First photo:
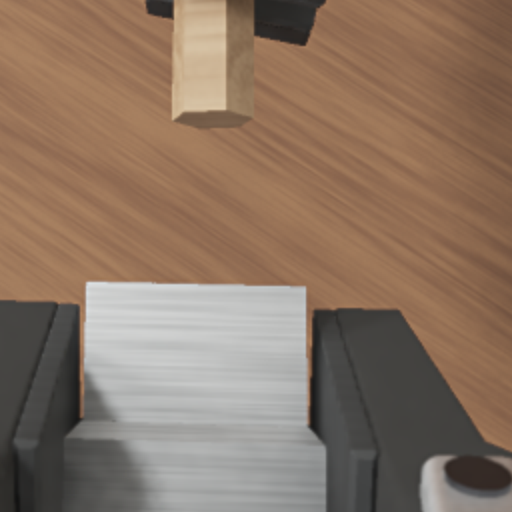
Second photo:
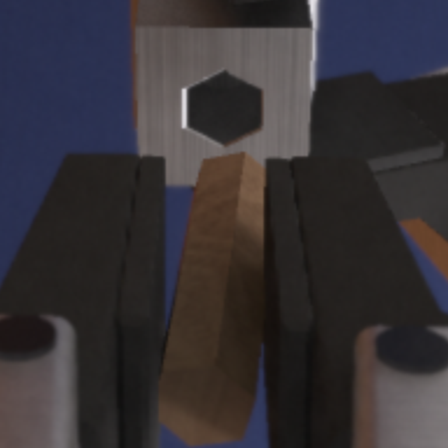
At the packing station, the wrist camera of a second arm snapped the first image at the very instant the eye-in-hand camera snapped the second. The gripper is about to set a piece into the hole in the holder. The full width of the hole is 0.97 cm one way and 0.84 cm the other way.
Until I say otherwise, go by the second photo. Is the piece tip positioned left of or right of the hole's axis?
Right
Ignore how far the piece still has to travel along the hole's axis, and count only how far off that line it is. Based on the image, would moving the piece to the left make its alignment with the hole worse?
No
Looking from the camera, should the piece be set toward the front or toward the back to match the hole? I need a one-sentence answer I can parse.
It should be set toward the back.
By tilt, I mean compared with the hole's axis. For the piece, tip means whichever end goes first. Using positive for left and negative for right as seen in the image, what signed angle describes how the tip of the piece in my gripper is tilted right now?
-6°
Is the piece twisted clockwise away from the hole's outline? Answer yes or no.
Yes
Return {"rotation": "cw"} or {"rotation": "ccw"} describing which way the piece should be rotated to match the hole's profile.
{"rotation": "ccw"}
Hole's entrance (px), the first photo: (195, 284)
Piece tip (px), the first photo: (212, 119)
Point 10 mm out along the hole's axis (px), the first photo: (196, 187)
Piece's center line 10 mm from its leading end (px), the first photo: (213, 29)
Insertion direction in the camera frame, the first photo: [-0.02, 0.99, -0.17]
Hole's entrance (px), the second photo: (223, 109)
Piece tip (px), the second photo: (234, 187)
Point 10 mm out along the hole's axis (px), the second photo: (223, 160)
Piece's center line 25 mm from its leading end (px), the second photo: (208, 365)
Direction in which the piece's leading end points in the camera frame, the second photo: [0.17, -0.40, 0.90]
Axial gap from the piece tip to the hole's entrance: 17.0 mm
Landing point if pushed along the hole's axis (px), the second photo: (232, 97)
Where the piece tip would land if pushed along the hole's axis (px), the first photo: (210, 284)
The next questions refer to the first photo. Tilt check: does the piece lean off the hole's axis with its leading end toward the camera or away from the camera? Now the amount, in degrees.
Toward, 6°
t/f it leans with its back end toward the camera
false
